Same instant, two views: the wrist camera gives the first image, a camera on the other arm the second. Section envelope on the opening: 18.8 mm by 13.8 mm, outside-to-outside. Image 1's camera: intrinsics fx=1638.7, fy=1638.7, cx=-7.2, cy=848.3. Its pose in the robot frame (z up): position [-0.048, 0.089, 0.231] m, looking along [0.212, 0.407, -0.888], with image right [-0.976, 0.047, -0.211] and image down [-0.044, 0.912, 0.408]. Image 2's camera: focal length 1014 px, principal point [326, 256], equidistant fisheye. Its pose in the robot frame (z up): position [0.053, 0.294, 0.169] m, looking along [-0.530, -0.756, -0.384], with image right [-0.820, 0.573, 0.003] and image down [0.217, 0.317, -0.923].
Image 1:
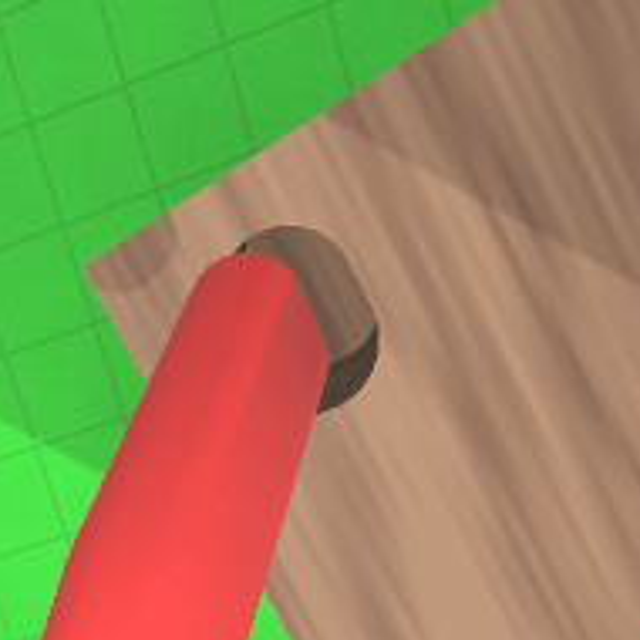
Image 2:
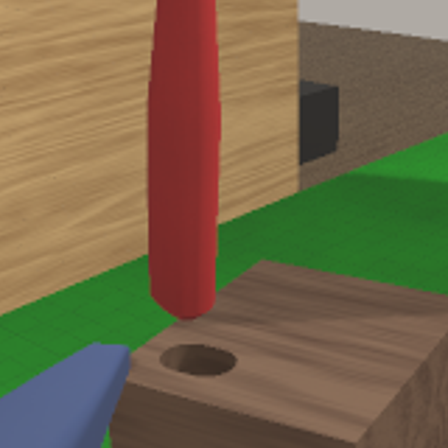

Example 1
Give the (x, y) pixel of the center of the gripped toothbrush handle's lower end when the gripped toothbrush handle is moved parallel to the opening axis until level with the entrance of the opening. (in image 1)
[274, 301]
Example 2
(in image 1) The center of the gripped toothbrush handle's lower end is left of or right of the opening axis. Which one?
left
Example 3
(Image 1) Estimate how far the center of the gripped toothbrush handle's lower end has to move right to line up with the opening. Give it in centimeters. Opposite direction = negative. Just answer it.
0.2
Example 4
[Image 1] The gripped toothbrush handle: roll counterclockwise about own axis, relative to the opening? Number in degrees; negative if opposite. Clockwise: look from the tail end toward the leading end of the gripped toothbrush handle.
-7
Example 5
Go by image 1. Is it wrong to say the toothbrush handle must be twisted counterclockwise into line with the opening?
No
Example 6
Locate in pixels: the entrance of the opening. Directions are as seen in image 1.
[297, 322]
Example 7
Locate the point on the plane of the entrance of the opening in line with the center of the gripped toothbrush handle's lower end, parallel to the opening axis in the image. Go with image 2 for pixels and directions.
[185, 359]
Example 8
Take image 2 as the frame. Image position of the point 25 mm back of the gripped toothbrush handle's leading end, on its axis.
[182, 220]
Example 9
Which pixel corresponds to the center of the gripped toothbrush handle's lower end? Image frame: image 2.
[181, 308]
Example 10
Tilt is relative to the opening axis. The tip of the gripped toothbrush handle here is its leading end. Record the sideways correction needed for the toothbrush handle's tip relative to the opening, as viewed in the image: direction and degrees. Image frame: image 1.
Left, 4°
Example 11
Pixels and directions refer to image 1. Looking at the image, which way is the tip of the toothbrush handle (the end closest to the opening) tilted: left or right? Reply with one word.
right
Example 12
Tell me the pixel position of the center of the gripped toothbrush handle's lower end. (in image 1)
[265, 317]
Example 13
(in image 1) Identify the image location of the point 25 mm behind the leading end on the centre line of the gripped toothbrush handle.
[217, 444]
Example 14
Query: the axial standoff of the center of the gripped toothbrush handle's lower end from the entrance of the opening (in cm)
1.3
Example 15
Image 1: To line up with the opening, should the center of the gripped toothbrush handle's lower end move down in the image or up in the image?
down
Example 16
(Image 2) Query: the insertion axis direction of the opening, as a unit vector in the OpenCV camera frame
[0.00, 0.92, 0.38]
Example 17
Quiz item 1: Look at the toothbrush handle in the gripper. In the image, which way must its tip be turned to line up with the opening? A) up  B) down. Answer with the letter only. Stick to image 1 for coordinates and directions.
B
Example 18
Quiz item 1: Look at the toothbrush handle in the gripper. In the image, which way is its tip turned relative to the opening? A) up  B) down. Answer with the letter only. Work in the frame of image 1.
A
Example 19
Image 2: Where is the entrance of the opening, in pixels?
[198, 359]
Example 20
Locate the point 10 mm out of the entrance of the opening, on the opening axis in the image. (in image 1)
[292, 334]
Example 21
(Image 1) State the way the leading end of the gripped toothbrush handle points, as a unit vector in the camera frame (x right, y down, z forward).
[0.27, -0.65, 0.71]
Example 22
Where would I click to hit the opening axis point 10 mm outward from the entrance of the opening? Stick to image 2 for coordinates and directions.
[195, 320]
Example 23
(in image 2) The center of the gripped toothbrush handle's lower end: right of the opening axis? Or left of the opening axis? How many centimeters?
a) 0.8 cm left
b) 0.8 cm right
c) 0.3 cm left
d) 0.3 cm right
c
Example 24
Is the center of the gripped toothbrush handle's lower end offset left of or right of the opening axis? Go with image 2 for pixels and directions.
left
